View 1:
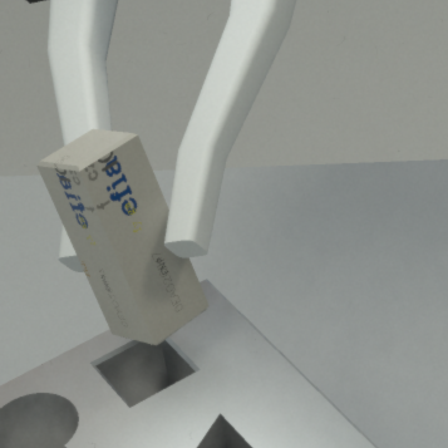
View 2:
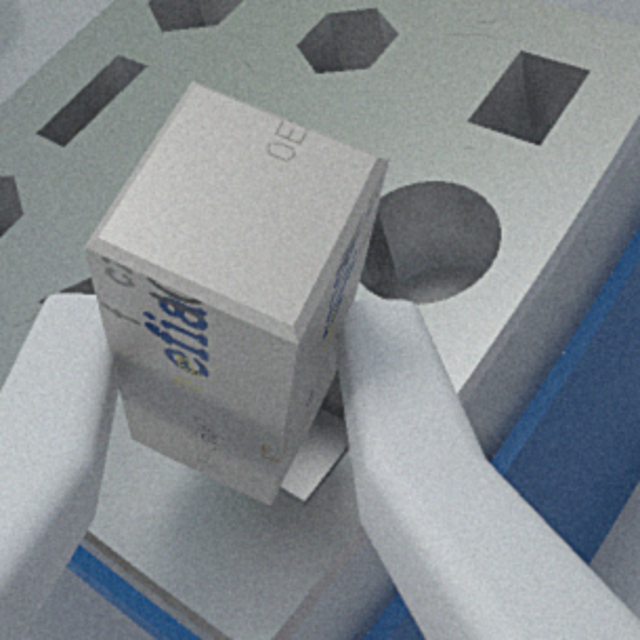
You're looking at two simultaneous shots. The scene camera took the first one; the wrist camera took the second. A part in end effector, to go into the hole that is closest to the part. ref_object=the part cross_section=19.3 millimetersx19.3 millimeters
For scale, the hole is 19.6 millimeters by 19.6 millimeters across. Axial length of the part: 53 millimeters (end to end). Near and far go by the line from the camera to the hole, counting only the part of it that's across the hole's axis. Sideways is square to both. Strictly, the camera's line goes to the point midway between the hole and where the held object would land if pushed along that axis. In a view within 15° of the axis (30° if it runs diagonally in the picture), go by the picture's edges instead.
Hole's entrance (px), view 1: x=144, y=366
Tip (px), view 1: x=161, y=323
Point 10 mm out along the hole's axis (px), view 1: x=138, y=339
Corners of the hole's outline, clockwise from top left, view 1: x=94, y=363, x=157, y=329, x=195, y=369, x=131, y=404
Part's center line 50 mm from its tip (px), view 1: x=90, y=156
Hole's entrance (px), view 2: x=291, y=410
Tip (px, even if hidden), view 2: x=234, y=410
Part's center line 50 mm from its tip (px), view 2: x=240, y=214
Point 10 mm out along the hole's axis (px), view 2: x=272, y=373
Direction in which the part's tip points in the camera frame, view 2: [-0.02, 0.61, 0.79]
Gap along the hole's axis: 11.3 mm
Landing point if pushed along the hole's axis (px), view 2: x=258, y=450
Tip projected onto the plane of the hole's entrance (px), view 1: x=168, y=353
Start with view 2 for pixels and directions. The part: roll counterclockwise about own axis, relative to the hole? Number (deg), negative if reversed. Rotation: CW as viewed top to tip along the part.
+13
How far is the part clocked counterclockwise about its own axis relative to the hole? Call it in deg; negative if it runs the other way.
+13
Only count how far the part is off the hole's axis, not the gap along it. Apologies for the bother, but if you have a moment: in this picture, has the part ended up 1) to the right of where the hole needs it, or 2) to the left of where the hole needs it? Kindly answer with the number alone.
2
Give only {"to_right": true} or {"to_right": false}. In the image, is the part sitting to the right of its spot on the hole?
{"to_right": false}
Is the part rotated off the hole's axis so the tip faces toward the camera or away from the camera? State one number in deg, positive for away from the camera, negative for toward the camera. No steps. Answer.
+18
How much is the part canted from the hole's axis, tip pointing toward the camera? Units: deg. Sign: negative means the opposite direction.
-18
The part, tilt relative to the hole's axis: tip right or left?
Left
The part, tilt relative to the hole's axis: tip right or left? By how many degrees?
Left, 11 degrees
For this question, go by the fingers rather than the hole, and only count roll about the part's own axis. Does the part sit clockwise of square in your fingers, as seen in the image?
Yes
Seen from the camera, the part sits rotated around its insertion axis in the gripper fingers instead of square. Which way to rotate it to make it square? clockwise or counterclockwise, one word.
counterclockwise
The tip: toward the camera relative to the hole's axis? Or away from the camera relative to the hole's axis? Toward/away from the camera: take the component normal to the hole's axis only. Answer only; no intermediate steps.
Toward
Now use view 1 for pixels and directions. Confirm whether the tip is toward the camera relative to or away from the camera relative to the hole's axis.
Away
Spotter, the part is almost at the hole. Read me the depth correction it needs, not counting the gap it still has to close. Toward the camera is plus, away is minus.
+2.8 mm
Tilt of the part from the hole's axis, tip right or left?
Right
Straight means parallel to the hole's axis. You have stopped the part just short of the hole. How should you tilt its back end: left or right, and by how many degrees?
Right, 10°
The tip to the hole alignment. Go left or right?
Left
